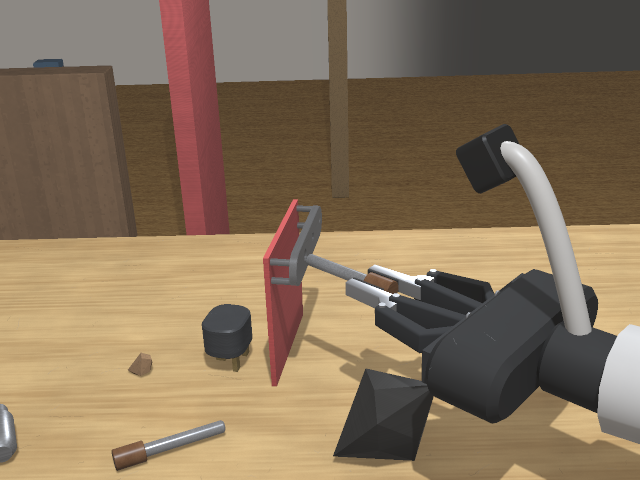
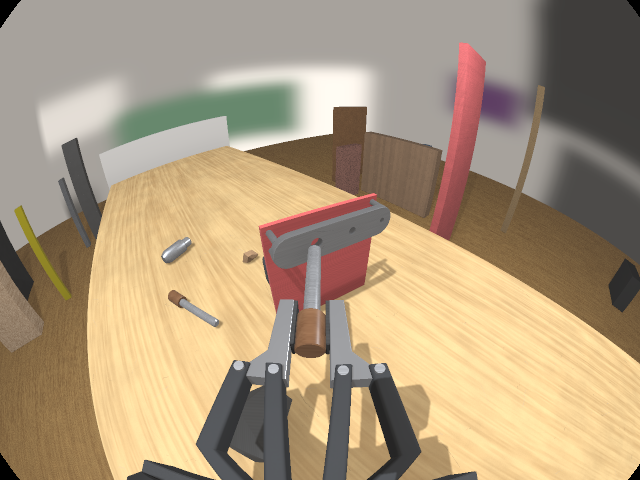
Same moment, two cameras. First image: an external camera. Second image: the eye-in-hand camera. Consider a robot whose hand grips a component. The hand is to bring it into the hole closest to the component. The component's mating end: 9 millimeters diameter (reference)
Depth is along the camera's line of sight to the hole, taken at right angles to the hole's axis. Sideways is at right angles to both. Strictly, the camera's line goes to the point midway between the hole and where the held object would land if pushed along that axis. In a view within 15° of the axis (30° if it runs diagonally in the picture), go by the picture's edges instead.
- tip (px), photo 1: [308, 259]
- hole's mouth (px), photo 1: [305, 254]
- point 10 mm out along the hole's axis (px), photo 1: [318, 255]
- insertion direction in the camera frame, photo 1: [-0.98, -0.05, 0.17]
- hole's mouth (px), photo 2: [316, 243]
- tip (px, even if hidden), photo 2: [314, 249]
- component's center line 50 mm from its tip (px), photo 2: [311, 305]
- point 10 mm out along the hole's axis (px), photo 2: [324, 251]
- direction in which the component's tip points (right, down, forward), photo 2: [0.00, -0.58, 0.82]
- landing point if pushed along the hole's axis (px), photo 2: [312, 246]
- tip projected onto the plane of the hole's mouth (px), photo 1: [304, 258]
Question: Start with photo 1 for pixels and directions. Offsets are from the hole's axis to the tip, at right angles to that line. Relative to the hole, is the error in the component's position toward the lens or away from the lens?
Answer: Toward the lens
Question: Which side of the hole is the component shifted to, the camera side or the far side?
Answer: The camera side, 2 mm.
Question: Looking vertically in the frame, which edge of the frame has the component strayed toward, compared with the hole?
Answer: The bottom edge
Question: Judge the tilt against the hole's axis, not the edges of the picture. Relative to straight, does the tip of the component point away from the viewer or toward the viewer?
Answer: away
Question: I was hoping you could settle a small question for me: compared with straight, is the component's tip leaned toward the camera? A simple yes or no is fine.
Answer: No
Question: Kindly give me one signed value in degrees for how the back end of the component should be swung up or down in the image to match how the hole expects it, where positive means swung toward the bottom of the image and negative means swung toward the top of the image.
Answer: -13.9°
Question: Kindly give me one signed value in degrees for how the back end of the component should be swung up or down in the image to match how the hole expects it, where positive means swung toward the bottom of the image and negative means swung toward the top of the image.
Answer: -13.9°
